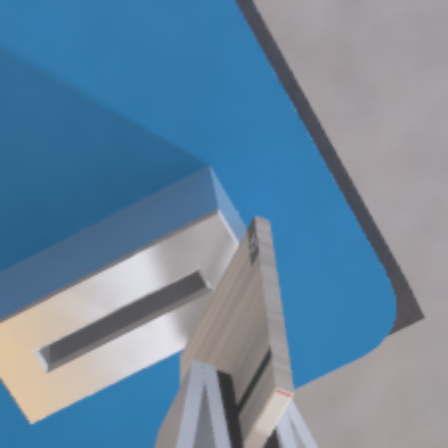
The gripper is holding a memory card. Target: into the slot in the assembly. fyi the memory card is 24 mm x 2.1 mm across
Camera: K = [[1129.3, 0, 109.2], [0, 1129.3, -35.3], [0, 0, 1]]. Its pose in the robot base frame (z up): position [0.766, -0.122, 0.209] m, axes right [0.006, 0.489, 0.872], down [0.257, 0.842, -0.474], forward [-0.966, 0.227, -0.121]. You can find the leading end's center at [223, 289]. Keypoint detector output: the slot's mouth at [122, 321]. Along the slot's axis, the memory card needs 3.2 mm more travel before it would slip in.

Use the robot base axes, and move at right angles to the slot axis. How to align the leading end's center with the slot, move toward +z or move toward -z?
-z
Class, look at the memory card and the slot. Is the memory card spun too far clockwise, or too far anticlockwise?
anticlockwise
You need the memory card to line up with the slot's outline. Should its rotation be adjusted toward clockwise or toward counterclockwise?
It should be adjusted toward clockwise.
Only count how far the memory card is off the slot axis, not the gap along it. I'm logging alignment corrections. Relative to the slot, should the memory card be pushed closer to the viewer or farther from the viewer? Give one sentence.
It should be pushed farther from the viewer.
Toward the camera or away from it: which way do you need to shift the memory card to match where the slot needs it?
Away
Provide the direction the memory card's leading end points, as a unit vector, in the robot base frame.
[-0.99, -0.04, 0.09]
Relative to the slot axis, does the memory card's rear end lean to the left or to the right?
left
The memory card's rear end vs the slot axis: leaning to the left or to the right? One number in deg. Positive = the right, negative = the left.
-4
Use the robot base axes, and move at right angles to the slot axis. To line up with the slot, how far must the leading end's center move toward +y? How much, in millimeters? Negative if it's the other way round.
-0.7
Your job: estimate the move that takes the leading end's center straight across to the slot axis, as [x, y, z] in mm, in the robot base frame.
[0.0, -0.7, -14.7]
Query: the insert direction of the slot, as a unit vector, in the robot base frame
[-1.00, 0.00, 0.00]
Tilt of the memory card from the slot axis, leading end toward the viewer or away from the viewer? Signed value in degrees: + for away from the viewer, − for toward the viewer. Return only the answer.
-4
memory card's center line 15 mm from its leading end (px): [228, 366]
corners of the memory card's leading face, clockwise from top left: [254, 214], [269, 220], [194, 361], [179, 355]
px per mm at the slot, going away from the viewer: 6.6
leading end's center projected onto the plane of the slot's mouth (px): [221, 277]
